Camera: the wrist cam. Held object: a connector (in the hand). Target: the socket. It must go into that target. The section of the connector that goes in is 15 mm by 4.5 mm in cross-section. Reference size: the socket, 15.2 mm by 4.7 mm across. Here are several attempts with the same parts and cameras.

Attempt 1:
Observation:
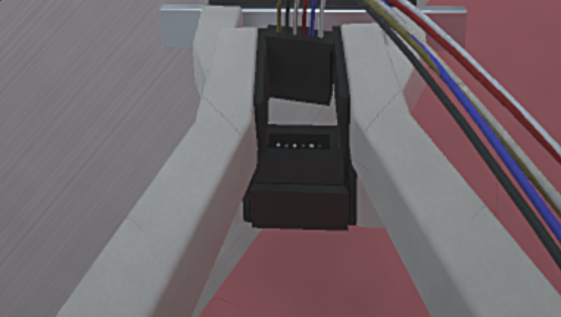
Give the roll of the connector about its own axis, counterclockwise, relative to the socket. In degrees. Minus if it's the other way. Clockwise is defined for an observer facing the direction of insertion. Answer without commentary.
-10

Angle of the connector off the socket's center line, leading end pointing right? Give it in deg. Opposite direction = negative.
0

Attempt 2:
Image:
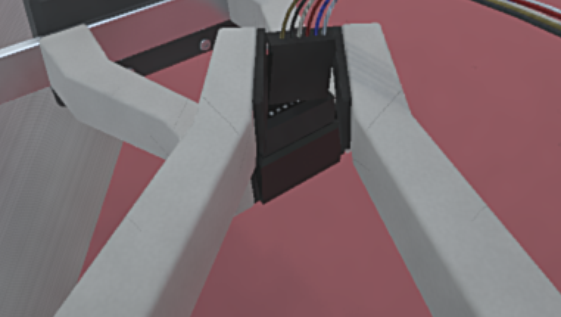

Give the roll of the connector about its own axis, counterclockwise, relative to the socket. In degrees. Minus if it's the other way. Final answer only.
-18

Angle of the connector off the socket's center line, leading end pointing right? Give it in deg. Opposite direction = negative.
-5

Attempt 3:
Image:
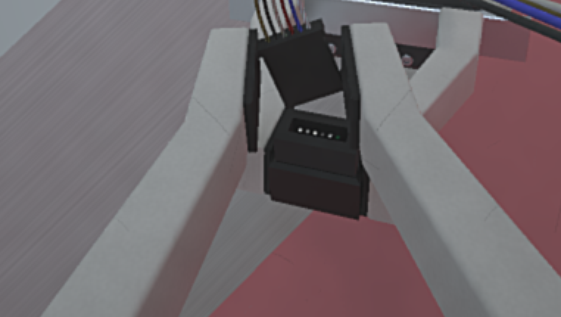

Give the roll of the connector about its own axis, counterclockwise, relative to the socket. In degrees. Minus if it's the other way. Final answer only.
18

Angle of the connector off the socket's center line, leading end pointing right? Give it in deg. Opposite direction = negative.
19
